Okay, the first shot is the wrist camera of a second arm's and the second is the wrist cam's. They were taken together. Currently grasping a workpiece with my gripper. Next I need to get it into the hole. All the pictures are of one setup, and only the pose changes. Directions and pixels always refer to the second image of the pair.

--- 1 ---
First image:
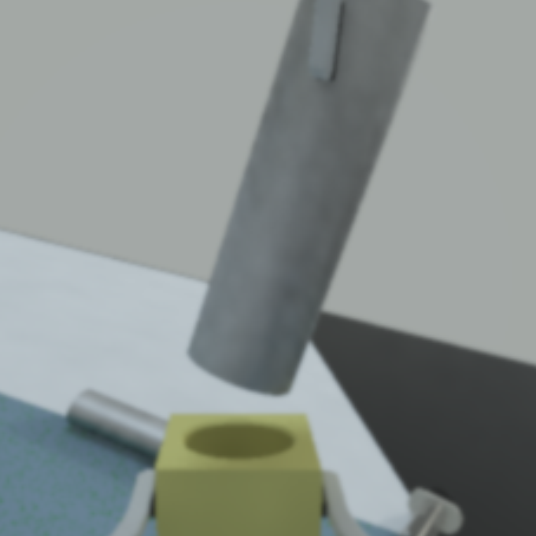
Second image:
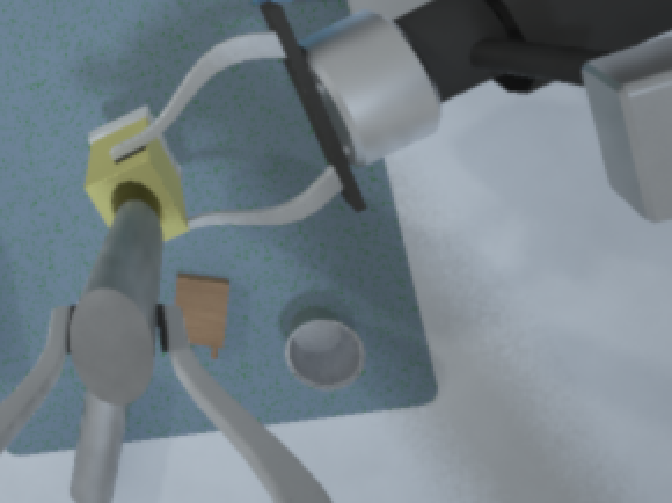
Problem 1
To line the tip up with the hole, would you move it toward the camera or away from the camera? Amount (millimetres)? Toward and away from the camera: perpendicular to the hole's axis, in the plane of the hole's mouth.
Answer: toward, 0.1 mm
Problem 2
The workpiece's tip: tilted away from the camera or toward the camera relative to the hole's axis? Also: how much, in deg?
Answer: away, 18°

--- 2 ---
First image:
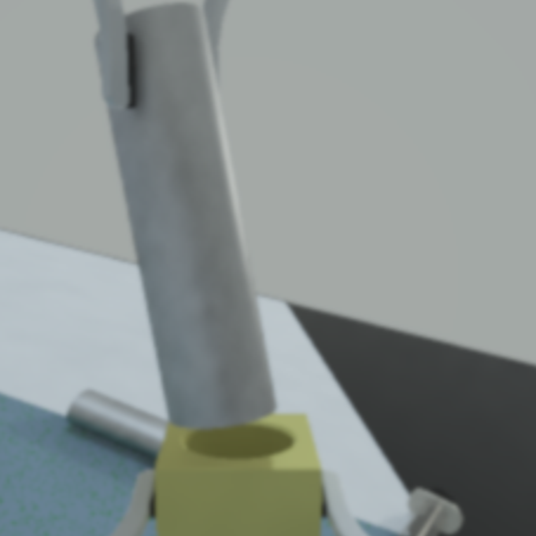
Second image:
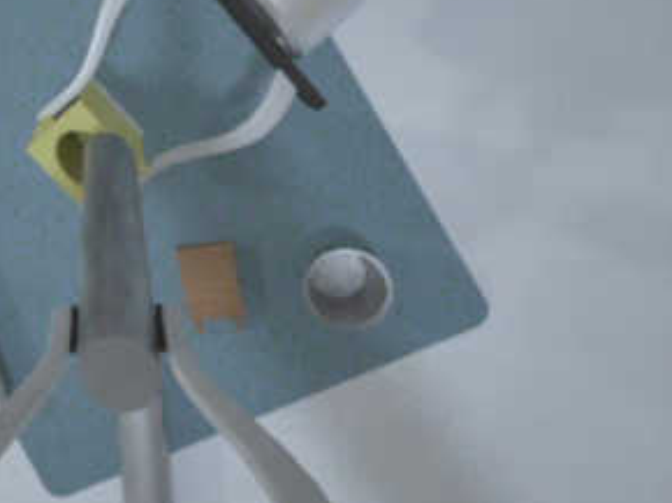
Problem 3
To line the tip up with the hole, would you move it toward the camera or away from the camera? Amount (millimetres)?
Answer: away, 4.5 mm
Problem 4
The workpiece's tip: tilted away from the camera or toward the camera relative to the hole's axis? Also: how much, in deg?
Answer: toward, 13°
